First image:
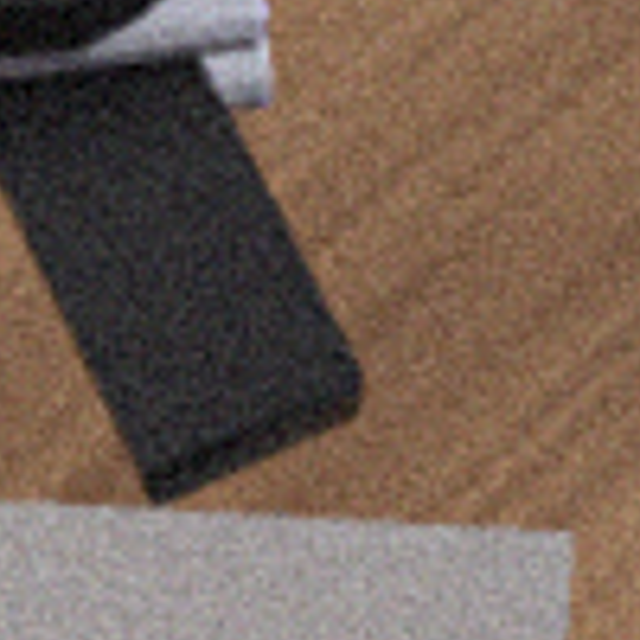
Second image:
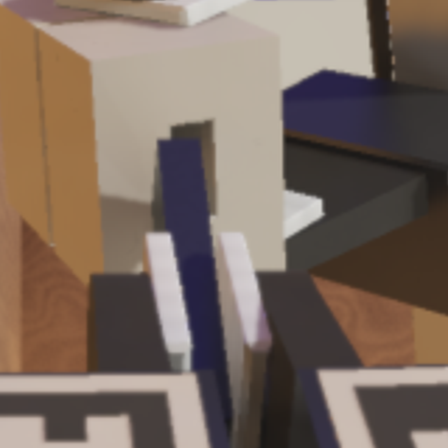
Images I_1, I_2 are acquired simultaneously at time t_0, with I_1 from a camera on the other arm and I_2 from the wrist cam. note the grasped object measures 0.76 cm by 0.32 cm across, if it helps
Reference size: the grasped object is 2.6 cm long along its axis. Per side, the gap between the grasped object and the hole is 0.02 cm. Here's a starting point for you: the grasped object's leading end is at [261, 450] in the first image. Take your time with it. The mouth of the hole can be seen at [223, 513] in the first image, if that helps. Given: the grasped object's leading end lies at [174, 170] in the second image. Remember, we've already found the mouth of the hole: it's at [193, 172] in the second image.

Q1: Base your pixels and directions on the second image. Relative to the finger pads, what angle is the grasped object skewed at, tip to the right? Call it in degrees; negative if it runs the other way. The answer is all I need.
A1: 0
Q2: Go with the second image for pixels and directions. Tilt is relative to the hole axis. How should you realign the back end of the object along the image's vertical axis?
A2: Tilt it up
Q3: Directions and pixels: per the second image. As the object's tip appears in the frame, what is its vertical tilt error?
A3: Tip tilted up
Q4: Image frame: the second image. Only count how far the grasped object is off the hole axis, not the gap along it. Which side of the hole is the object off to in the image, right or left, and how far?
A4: Left, 2.4 mm
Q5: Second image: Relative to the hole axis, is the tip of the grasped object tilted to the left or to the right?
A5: Right
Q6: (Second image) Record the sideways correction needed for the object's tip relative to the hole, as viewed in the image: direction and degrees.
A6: Left, 14°
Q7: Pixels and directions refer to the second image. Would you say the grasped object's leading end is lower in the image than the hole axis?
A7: No
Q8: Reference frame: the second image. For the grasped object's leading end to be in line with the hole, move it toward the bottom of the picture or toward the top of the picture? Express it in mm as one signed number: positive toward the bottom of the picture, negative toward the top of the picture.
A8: 0.9
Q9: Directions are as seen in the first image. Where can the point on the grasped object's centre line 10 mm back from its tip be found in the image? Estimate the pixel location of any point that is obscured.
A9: [128, 182]
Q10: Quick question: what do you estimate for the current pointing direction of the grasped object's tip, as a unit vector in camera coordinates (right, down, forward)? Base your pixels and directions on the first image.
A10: [0.38, 0.87, -0.30]
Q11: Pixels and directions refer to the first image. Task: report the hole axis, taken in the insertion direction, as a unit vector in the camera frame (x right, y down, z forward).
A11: [-0.05, 1.00, 0.02]
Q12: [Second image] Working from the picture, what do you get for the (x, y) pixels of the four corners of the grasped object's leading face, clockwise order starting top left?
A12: [161, 138], [193, 138], [186, 201], [156, 201]
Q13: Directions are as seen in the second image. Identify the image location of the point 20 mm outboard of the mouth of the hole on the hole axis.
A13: [307, 254]
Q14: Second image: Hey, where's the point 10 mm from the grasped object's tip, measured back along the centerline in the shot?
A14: [185, 270]
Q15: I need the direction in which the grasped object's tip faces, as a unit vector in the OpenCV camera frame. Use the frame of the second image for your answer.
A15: [-0.02, -0.71, 0.70]
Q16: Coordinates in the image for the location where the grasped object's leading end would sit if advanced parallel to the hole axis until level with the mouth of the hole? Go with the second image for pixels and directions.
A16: [164, 163]
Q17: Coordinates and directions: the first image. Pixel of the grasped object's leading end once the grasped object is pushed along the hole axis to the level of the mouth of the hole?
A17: [257, 515]
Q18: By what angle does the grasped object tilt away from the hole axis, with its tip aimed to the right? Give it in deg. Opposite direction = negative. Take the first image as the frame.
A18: 28
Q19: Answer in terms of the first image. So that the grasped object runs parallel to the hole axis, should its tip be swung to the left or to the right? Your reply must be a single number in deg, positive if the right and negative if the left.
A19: -28
